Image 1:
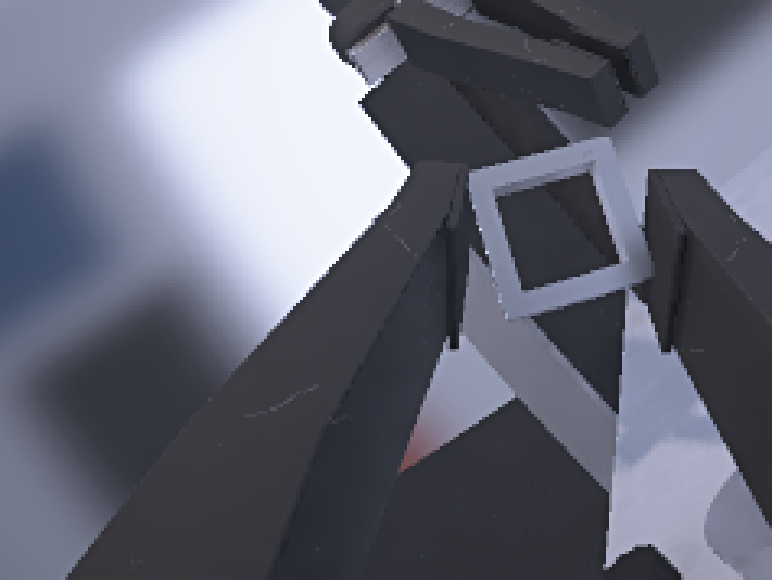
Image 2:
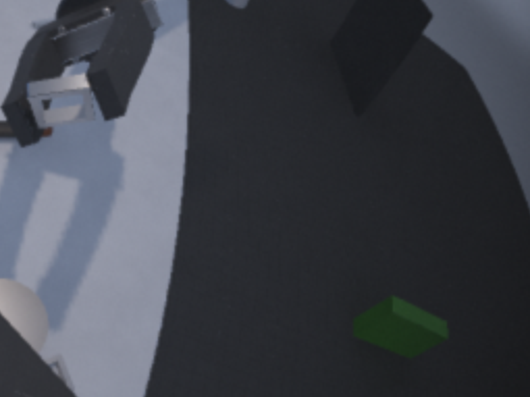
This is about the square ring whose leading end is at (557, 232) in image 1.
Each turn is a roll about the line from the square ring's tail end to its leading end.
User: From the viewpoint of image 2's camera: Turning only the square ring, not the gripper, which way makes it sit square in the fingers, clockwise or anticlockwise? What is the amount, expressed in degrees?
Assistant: anticlockwise, 18°

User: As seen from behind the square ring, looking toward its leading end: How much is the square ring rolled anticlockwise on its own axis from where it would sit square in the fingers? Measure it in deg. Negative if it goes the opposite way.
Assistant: 18

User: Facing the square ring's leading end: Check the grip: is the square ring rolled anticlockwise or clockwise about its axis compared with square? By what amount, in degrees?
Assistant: clockwise, 18°

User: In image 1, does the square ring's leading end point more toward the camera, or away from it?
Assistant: away
